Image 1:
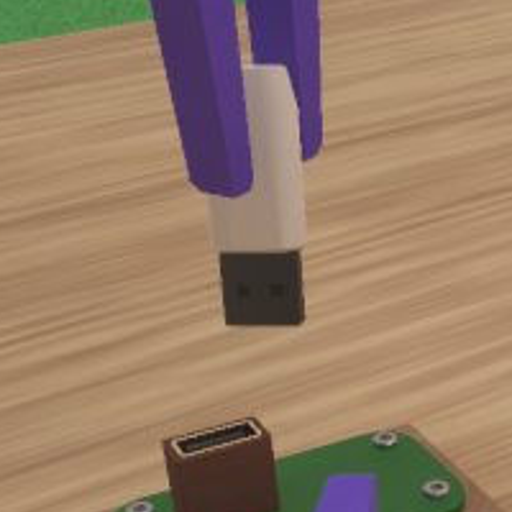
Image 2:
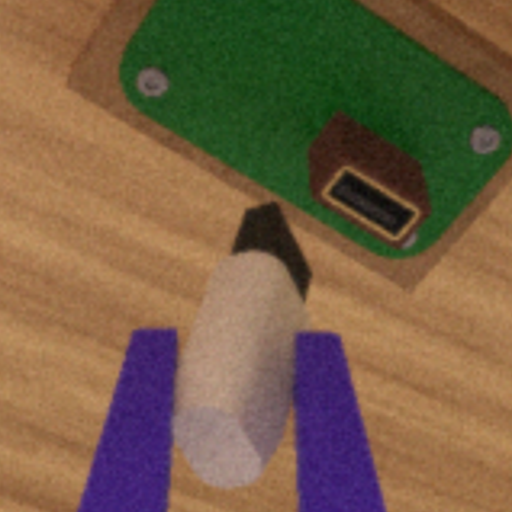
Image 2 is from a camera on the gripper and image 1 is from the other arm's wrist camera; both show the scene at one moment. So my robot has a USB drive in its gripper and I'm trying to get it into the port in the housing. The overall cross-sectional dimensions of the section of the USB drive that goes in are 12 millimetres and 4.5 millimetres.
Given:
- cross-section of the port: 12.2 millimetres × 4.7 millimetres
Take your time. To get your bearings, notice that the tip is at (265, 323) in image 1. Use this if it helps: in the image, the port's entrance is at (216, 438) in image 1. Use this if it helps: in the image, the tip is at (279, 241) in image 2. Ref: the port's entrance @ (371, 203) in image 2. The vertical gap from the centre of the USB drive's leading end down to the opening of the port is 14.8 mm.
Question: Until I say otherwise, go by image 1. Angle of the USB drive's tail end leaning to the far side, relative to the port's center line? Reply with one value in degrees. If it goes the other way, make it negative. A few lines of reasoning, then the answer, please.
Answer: If it were straight, the USB drive would be seen about 65° from end-on
It's seen about 77° from end-on
Its tail end leans 77 - 65 = 12° to the far side, so its tip points to the near side
Answer: 12

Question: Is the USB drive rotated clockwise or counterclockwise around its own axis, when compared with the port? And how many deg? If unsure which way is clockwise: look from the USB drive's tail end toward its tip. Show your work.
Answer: Across its tip, its midline runs from (228, 323) to (303, 323)
Matched to the port, that would run from (229, 328) to (301, 318)
So it's rolled about 32° clockwise
Answer: clockwise, 32°

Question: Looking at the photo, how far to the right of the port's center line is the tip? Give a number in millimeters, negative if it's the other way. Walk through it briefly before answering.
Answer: Tip at (265, 323), port at (216, 438)
Gap along the axis ≈ 14.8 mm
Pushed straight in, it lands at (275, 405)
Its miss has a component of 63.1 px right
Scale that way ≈ 6.33 px/mm
Offset = 63.1 / 6.33 = 10.0 mm
Answer: 10.0

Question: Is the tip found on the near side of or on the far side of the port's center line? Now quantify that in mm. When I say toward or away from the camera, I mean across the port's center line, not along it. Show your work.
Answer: Image 1: tip at (265, 323), port at (216, 438)
Image 2: tip at (279, 241), port at (371, 203)
Let g be the gap along the axis, d the offset away from image 1's camera, and s the offset to the right in image 1
s ≈ 10.0 mm
In image 1 it looks 17.0 mm out along the axis: 0.87 g + 0.49 d - 0.01 s = 17.0
In image 2 it looks -12.2 mm across the axis (right is positive): -0.88 d - 0.47 s = -12.2
Solving: g = 14.9 mm, d = 8.5 mm
Answer: far side, 8.5 mm

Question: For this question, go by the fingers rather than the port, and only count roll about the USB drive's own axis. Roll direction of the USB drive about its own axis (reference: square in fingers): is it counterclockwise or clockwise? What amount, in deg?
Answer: counterclockwise, 26°

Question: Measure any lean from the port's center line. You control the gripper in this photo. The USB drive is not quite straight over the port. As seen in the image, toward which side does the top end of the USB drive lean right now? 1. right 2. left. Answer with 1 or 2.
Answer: 1

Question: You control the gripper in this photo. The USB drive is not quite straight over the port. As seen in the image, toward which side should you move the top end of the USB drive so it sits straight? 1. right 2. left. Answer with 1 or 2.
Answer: 2
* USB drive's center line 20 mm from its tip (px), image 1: (255, 194)
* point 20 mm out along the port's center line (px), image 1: (199, 322)
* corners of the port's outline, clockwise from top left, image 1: (174, 442), (247, 422), (258, 434), (184, 455)
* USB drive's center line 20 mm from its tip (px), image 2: (249, 339)
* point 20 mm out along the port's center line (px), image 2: (382, 279)
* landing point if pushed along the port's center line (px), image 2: (277, 187)
